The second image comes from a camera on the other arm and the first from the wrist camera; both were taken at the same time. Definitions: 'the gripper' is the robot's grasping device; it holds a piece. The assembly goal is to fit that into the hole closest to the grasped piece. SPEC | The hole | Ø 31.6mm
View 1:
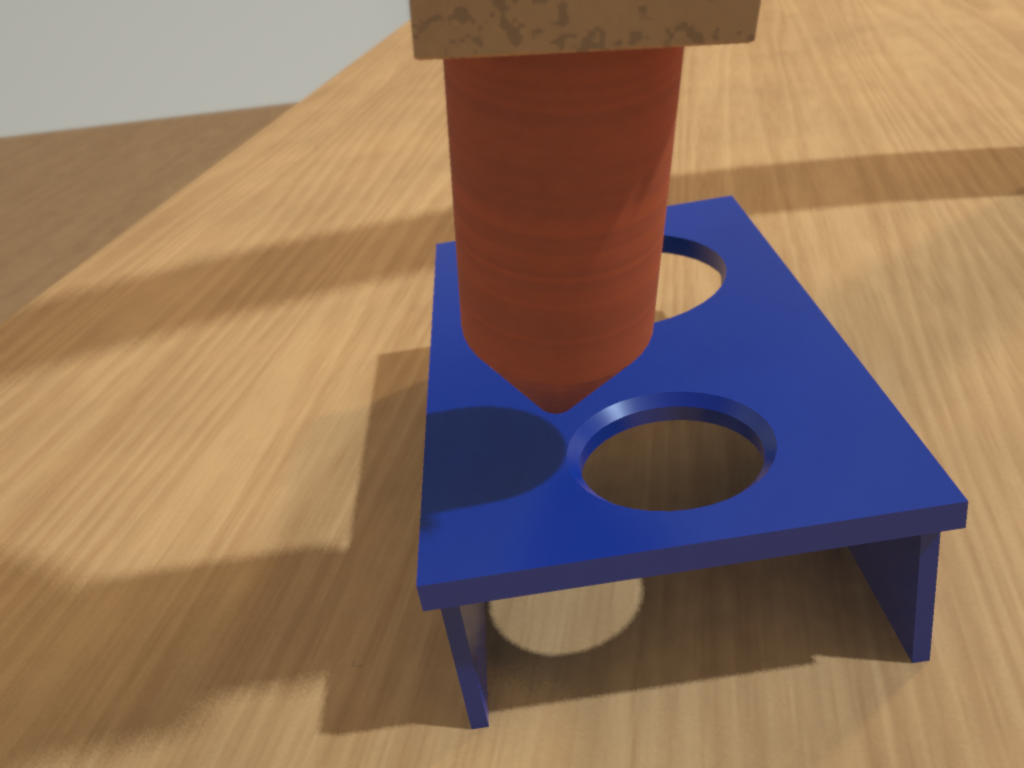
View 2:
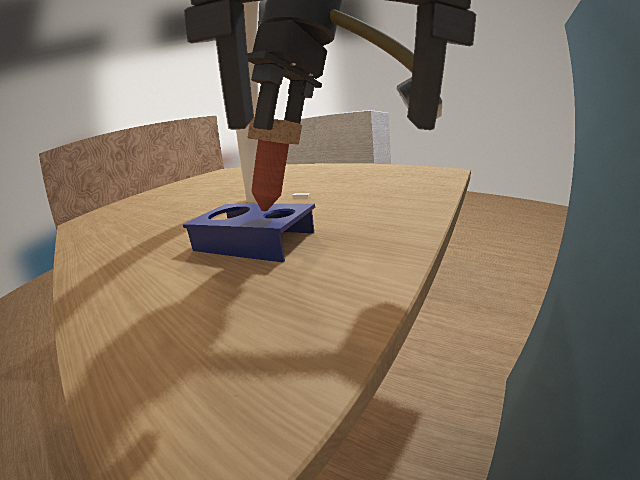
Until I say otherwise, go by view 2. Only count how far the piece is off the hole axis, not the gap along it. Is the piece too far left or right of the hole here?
left
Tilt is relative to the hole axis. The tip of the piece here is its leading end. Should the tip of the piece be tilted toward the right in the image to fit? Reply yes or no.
yes
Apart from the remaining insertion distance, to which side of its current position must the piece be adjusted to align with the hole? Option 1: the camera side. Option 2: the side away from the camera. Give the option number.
2
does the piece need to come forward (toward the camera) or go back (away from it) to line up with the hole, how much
back, 11.6 mm
